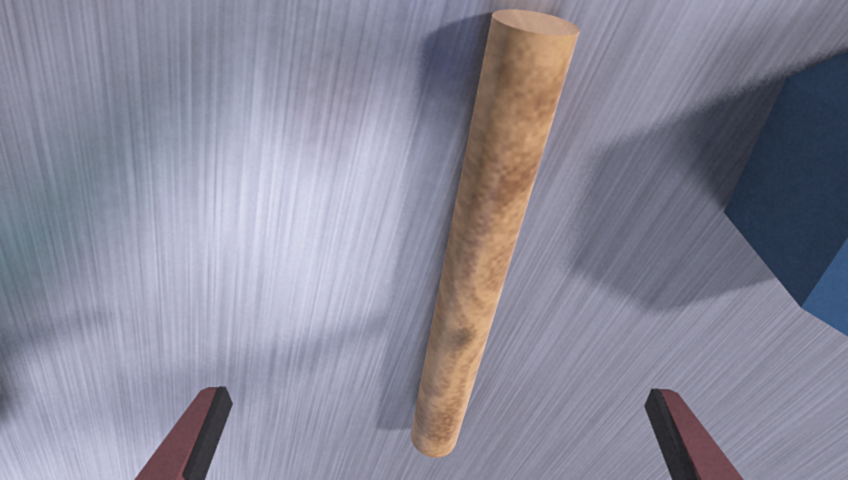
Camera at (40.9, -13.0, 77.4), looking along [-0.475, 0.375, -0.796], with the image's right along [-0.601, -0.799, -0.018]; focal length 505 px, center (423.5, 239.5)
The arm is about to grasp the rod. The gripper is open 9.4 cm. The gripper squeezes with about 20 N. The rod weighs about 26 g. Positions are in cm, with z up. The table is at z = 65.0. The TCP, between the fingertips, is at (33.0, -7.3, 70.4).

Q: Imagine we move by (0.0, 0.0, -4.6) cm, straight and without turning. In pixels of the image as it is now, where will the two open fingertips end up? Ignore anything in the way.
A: (279, 264) and (594, 263)

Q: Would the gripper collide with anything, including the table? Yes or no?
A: No

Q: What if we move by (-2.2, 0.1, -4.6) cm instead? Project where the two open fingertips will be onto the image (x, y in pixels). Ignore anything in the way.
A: (327, 308) and (622, 309)

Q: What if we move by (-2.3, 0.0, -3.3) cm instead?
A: (325, 339) and (640, 340)
